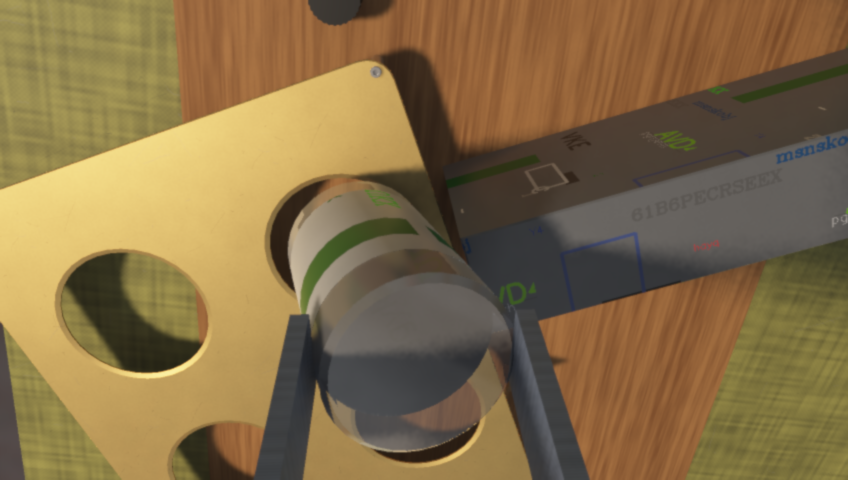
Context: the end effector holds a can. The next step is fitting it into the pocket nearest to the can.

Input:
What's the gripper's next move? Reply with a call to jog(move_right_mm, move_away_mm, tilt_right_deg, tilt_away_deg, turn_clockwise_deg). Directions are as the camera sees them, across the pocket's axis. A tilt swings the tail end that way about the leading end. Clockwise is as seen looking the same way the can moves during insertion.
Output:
jog(-4.9, 6.3, -13, 6, 0)

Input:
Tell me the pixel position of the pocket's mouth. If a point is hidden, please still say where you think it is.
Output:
[344, 248]

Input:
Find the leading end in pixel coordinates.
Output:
[357, 246]

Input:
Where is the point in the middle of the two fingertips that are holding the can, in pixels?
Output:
[413, 345]

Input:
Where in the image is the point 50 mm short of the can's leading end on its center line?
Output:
[387, 302]

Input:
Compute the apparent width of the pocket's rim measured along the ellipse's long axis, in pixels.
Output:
148 px

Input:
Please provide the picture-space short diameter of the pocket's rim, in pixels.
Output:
131 px

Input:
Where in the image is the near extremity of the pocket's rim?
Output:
[353, 179]

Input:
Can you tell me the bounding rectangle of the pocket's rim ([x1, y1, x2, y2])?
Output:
[269, 178, 417, 311]

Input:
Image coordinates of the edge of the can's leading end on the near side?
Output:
[364, 185]

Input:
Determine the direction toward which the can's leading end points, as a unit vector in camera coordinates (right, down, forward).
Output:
[-0.29, -0.34, 0.89]

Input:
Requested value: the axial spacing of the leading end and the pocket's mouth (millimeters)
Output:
9.2 mm

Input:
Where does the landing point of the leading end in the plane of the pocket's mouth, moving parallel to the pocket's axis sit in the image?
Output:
[358, 236]

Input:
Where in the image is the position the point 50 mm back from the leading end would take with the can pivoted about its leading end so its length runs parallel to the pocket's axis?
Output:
[349, 314]
